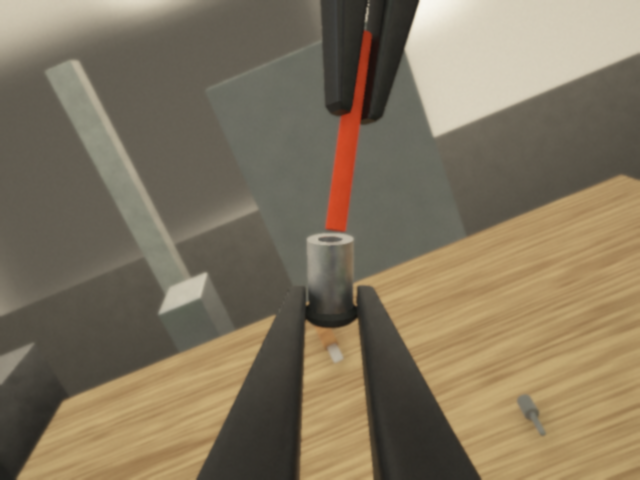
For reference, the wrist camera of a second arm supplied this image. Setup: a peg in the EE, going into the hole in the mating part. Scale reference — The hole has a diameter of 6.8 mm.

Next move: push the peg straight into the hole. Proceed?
No. Swing the peg's tail end 8 degrees left and 20 degrees closer to the camera, pivoting on its tip. Shift the peg 0.15 cm left and 0.19 cm farther from the camera. Then slide it straight in.

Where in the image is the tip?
[335, 230]

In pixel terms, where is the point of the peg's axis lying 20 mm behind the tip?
[345, 159]

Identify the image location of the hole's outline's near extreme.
[330, 242]

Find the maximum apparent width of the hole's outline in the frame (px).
24

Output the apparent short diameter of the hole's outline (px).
6

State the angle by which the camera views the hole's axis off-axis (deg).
75

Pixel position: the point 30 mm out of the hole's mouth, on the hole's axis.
[328, 129]

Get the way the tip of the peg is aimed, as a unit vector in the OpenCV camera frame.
[-0.14, 0.99, -0.09]

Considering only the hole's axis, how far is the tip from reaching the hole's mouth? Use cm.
0.30 cm

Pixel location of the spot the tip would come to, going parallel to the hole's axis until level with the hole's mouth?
[335, 240]
